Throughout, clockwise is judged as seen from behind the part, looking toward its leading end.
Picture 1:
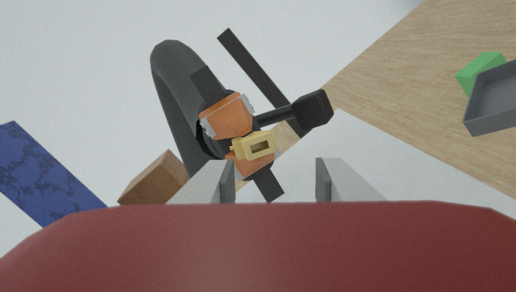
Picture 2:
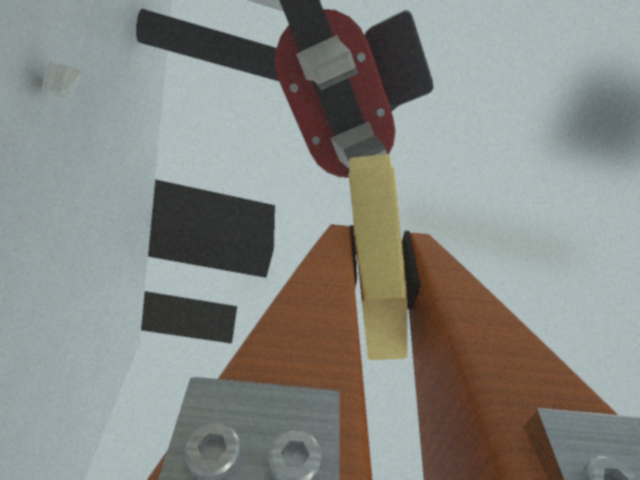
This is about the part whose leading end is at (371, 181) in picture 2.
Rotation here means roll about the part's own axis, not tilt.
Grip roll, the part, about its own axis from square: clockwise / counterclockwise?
counterclockwise
